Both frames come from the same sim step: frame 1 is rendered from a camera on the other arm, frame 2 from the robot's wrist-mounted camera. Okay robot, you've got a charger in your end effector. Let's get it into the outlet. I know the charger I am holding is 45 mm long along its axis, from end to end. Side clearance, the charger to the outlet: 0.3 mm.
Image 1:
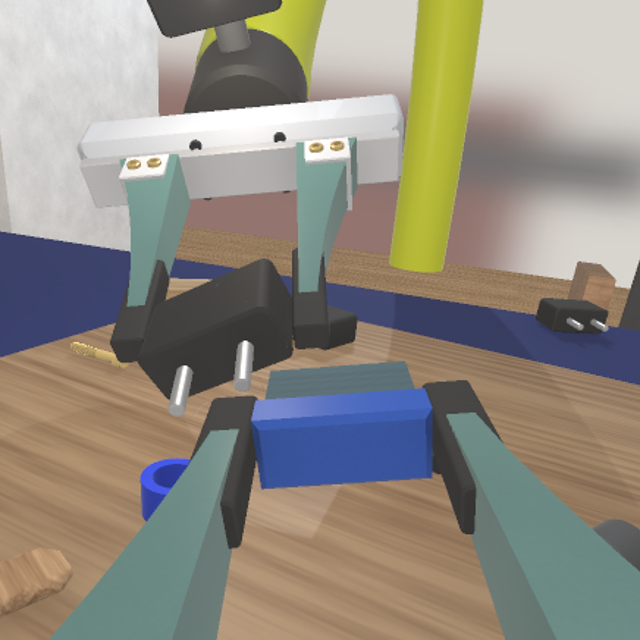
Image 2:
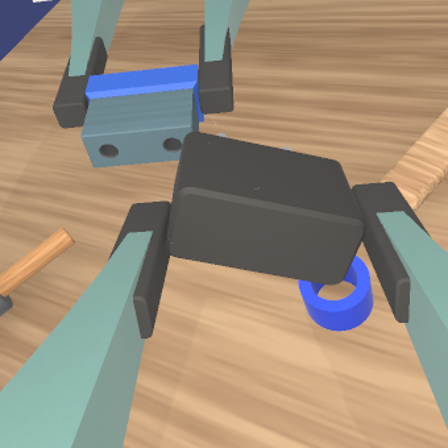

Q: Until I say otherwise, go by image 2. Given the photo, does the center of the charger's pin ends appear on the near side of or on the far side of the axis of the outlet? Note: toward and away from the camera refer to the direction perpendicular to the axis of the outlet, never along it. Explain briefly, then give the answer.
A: Image 2: tip at (253, 146), outlet at (140, 148)
Image 1: tip at (208, 399), outlet at (339, 390)
Let g be the gap along the axis, d the offset away from image 2's camera, and s the offset to the right in image 2
s ≈ 32.5 mm
In image 2 it looks -5.3 mm out along the axis: 0.68 g + 0.72 d - 0.11 s = -5.3
In image 1 it looks 0.1 mm out along the axis: 0.43 g - 0.89 d - 0.15 s = 0.1
Solving: g = 2.2 mm, d = -4.5 mm
Answer: near side

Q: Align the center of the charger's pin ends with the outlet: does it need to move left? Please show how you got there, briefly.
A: Tip at (253, 146), outlet at (140, 148)
Gap along the axis ≈ 2.4 mm
Pushed straight in, it lands at (252, 140)
Its miss has a component of 112.0 px right
Scale that way ≈ 3.45 px/mm
Offset = 112.0 / 3.45 = 32.5 mm
Answer: yes

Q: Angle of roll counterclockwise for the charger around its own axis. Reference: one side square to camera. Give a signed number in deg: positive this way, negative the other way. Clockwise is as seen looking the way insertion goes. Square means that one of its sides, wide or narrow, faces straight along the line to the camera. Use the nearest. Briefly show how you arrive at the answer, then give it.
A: Across its tip, its midline runs from (213, 137) to (292, 154)
Square to the camera, that would run from (212, 151) to (294, 140)
So it's rolled about 21° clockwise
Answer: -21

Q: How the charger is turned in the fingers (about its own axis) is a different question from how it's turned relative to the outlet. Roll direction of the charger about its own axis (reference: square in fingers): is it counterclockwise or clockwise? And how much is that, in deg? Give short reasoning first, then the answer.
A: Across its tip, its midline runs from (213, 137) to (292, 154)
Square in the fingers, that would run from (212, 150) to (294, 141)
So it's rolled about 19° clockwise
Answer: clockwise, 19°

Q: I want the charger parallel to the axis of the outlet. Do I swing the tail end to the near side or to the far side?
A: far side

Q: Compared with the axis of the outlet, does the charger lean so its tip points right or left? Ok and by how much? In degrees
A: right, 1°

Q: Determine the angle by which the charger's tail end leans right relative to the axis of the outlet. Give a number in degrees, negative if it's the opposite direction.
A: -1

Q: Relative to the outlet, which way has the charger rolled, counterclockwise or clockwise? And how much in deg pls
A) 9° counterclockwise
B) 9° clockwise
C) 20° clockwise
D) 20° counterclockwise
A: C

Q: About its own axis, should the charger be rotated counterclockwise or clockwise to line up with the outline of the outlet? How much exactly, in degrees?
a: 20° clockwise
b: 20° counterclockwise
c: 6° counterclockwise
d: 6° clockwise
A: b
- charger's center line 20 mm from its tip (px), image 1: (216, 351)
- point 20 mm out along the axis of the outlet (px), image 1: (336, 359)
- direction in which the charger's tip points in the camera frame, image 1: [0.03, 0.65, -0.76]
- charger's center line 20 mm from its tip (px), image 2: (257, 182)
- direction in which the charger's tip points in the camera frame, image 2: [0.01, -0.52, 0.86]
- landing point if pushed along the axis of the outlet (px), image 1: (206, 403)
